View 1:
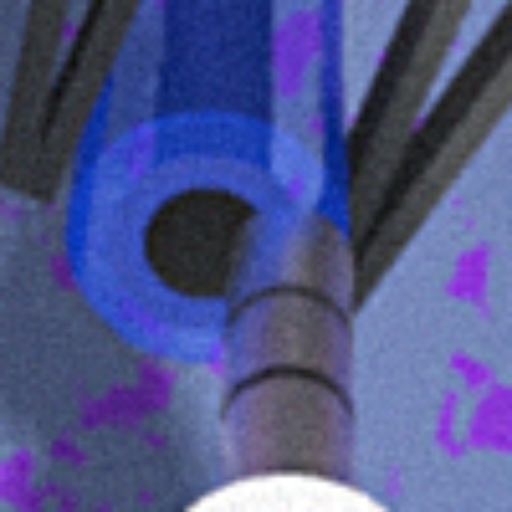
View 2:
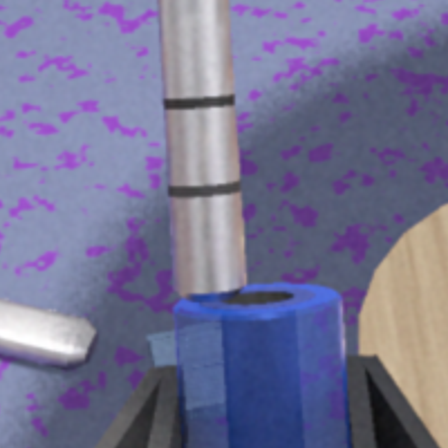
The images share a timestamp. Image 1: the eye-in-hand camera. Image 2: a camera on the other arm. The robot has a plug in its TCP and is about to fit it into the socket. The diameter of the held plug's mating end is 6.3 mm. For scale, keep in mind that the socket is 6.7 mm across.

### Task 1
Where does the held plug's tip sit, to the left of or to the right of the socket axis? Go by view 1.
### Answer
right
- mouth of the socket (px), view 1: (206, 243)
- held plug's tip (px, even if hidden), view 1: (288, 252)
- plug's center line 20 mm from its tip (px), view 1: (287, 466)
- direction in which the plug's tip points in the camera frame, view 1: [0.01, -0.32, 0.95]
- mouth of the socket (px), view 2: (257, 298)
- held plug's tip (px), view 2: (210, 297)
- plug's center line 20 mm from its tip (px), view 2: (197, 67)
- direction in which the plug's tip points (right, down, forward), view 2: [0.06, 1.00, -0.07]
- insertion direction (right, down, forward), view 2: [0.06, 1.00, -0.07]
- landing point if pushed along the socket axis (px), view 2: (211, 304)
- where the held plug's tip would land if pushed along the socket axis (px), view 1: (288, 246)
